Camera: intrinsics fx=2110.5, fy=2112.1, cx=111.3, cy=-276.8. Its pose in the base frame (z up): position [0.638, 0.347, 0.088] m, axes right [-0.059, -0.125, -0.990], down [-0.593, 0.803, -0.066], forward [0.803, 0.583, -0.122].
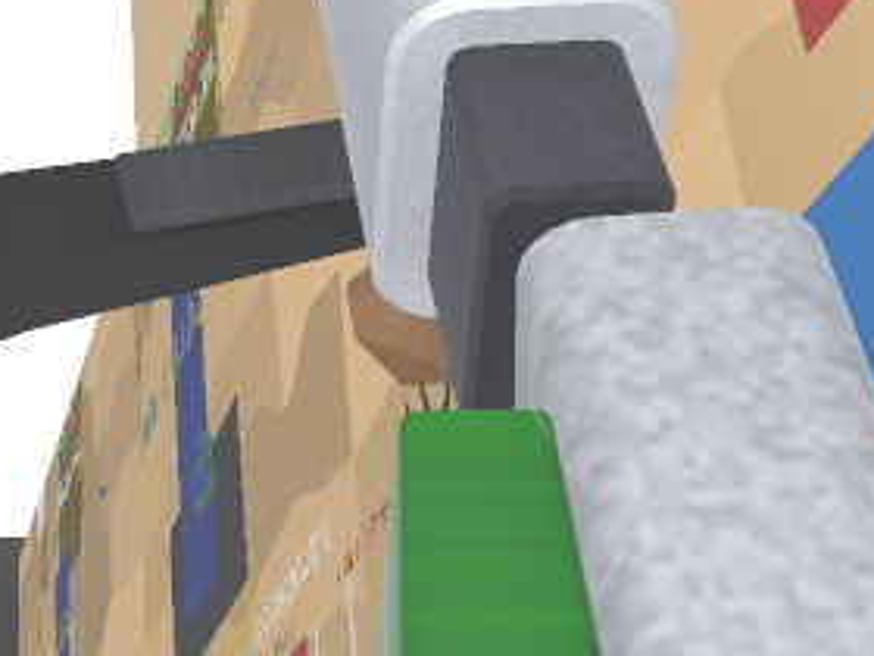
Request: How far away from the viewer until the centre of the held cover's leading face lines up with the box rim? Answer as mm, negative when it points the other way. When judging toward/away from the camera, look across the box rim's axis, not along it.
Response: 2.5
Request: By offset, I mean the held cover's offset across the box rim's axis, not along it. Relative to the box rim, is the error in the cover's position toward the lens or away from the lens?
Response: Toward the lens
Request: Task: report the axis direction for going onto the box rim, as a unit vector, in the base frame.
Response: [1.00, 0.06, -0.02]
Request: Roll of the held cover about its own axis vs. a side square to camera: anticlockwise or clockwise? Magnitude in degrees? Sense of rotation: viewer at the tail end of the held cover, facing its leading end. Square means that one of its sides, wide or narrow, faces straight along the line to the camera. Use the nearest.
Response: 12.6° clockwise
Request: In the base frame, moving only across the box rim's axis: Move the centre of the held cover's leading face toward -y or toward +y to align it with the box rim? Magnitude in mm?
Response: 3.9 mm +y
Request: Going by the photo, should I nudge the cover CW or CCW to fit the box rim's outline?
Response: Nudge it 4.2° CW.
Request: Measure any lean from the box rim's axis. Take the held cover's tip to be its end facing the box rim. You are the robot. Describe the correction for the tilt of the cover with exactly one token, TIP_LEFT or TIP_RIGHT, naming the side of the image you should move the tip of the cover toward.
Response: TIP_LEFT
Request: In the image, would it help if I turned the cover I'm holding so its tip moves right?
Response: No
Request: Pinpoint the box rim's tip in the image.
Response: [564, 312]
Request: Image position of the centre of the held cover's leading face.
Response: [659, 374]
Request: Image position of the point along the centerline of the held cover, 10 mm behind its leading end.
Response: [707, 551]
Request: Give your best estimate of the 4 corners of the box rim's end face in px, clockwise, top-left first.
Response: [485, 187], [680, 178], [636, 426], [458, 435]
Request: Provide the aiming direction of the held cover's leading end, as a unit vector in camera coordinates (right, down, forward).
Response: [0.00, -0.55, 0.83]
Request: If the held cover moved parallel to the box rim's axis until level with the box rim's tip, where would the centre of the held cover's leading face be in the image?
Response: [622, 264]
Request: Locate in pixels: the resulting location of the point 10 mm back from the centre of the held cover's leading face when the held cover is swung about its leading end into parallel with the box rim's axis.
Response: [716, 550]
